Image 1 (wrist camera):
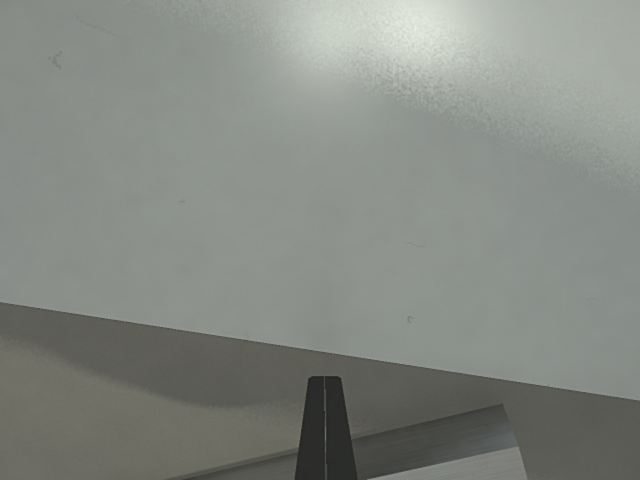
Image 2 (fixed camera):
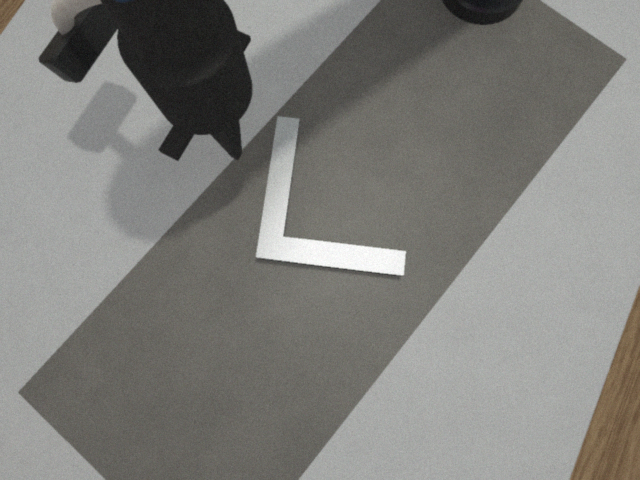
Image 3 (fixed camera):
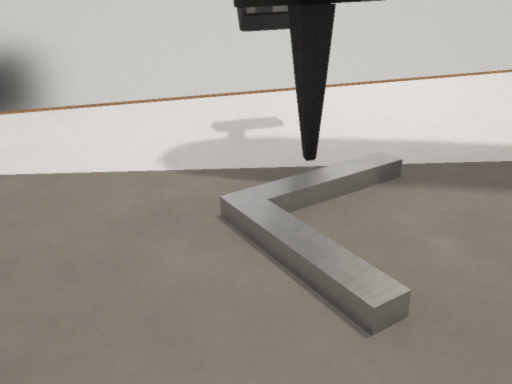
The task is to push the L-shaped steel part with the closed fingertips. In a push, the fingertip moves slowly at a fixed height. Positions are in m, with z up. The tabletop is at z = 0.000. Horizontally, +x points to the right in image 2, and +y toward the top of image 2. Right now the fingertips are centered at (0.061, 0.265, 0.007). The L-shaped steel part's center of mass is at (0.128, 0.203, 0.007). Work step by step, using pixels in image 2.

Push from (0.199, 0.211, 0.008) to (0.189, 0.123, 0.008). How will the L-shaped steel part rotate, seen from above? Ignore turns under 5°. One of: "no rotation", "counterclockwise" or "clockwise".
Center of mass: (306, 218)
Path: (383, 210) to (374, 305)
Looking along the push, its line passes 0.070 m left of the center of mass.
Pushing on the left turns it clockwise.
Answer: clockwise
